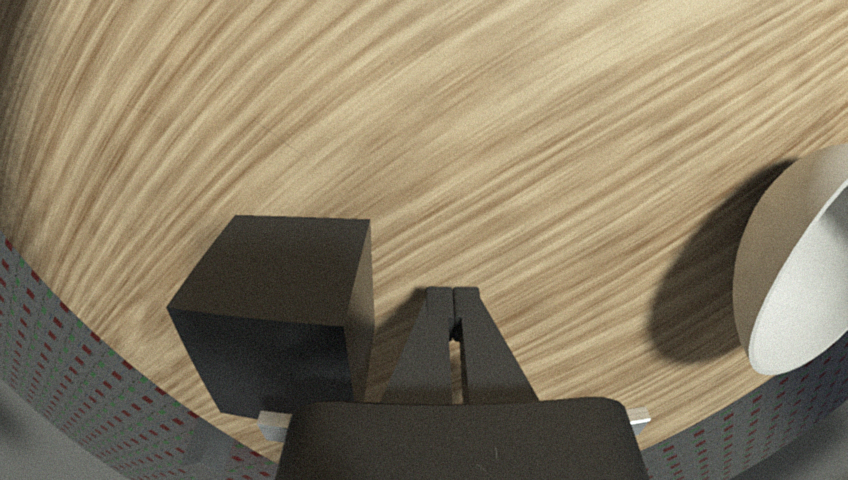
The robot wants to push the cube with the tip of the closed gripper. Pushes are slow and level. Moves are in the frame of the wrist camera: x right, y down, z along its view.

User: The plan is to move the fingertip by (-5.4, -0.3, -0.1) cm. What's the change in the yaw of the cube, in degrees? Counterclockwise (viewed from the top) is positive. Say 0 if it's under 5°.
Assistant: 0
